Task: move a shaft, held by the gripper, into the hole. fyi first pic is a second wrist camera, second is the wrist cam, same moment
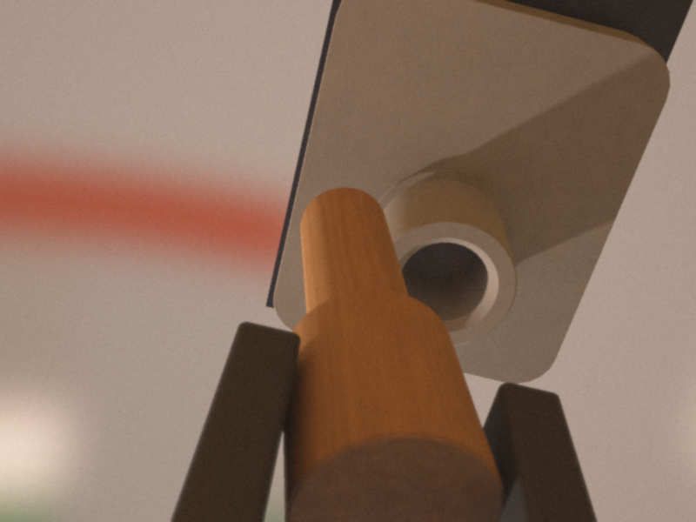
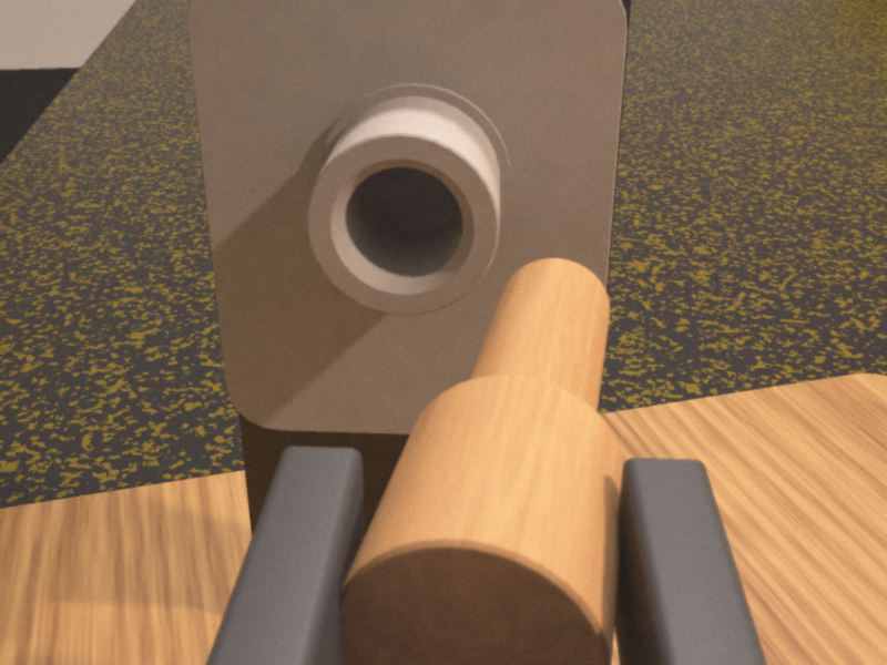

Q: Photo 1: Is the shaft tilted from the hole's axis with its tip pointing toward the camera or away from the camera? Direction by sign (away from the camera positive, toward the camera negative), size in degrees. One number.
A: -2
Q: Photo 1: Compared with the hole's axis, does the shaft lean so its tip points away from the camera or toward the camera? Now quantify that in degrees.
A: Toward, 2 degrees
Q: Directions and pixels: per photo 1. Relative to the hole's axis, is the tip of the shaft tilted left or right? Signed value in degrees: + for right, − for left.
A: -8
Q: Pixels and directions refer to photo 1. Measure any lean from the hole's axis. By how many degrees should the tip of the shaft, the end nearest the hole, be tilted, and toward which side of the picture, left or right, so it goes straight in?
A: 8° to the right
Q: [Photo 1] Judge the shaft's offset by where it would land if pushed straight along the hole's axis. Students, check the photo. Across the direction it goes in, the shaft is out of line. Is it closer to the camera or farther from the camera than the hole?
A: Closer
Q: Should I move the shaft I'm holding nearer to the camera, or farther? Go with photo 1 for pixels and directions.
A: I should move it farther.
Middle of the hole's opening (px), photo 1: (444, 286)
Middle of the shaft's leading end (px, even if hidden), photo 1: (342, 222)
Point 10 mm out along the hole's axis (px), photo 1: (447, 308)
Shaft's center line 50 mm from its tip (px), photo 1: (367, 358)
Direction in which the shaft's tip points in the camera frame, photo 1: [-0.08, -0.48, 0.87]
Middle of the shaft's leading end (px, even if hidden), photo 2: (556, 304)
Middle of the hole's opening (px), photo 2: (402, 228)
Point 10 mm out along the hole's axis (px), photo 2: (396, 250)
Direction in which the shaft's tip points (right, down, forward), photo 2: [0.20, -0.43, 0.88]
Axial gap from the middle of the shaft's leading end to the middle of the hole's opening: 4.3 mm
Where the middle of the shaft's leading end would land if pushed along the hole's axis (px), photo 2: (554, 293)
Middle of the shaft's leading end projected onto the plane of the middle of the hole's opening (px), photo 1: (343, 215)
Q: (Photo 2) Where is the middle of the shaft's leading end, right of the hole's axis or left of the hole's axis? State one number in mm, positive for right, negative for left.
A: 26.8
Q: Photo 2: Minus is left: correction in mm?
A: -26.8 mm
